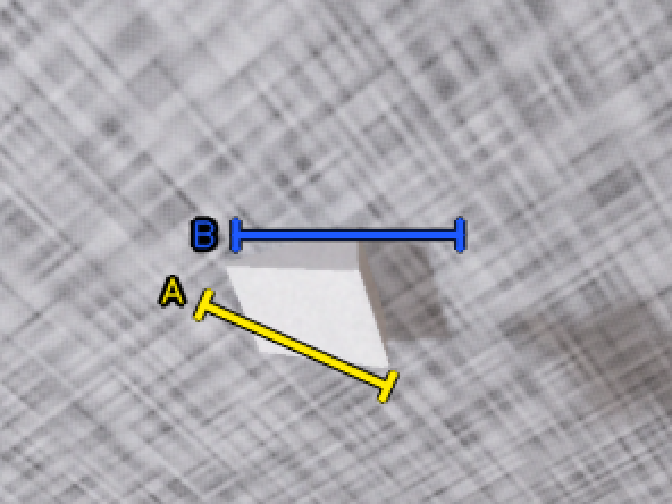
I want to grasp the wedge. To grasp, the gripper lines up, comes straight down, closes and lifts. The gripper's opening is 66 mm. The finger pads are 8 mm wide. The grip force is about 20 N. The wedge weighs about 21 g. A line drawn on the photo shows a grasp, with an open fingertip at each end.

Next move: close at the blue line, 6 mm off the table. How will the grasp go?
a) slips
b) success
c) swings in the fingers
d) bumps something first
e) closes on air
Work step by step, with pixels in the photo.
Open fingertips: [235, 235] and [460, 234]
Way in: clear.
The fingers overlap it by 24 mm from their tips.
They meet a corner or a slope.
That's too steep for friction to hold.
Answer: a
